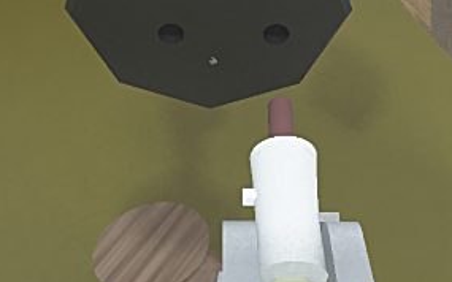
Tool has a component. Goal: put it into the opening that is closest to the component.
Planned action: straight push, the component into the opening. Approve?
Yes. It's lined up and straight, so guide it straight in.
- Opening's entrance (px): [276, 34]
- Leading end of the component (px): [280, 104]
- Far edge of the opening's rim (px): [276, 44]
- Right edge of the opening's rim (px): [289, 33]
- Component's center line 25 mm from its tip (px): [288, 245]
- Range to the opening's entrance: 11.4 cm
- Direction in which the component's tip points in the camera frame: [0.00, -0.83, 0.55]
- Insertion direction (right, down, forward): [0.00, -0.83, 0.56]
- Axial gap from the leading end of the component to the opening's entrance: 15.8 mm
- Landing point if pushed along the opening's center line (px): [275, 34]
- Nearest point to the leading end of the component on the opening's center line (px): [280, 104]
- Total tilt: 0 degrees
